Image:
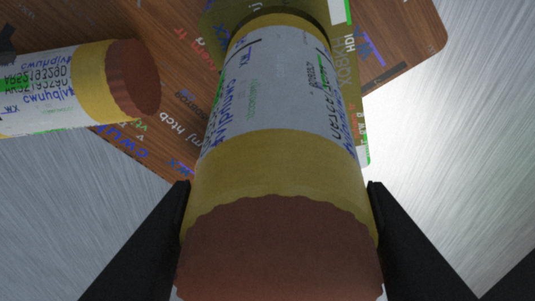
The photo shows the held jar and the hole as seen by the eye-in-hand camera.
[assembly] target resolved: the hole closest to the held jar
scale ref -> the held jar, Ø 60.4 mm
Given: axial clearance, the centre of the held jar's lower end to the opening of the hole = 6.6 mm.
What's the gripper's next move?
It's lined up and straight, so guide it straight in.
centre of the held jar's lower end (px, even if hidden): (278, 65)
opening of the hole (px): (278, 60)
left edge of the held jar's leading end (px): (229, 65)
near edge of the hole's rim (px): (278, 5)
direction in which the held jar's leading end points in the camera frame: [0.02, -0.68, 0.74]
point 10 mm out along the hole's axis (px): (278, 68)
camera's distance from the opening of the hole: 20.1 cm
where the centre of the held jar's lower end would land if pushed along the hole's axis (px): (278, 60)
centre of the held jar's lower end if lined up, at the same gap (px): (278, 65)
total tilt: 0.0°
